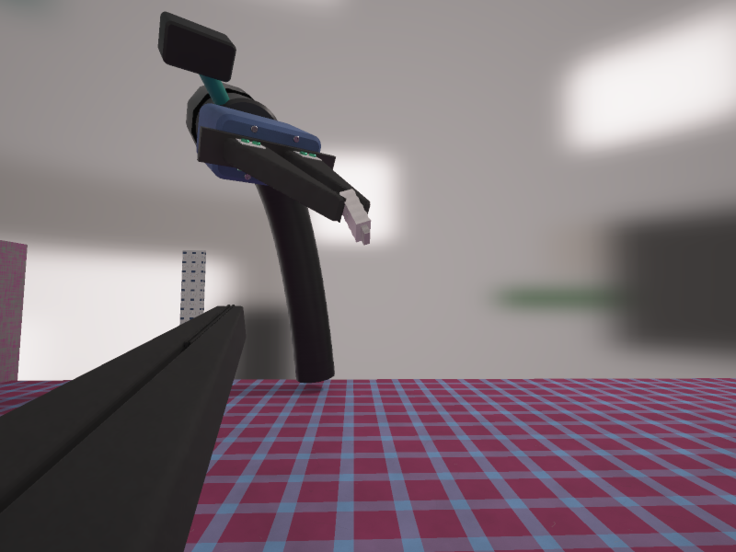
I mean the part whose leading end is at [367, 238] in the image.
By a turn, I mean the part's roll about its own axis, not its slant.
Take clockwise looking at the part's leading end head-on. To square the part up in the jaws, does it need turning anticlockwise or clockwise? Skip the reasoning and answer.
clockwise

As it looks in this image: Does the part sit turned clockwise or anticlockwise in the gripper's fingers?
anticlockwise

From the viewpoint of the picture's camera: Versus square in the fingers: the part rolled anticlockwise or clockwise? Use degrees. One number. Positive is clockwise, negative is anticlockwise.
-28
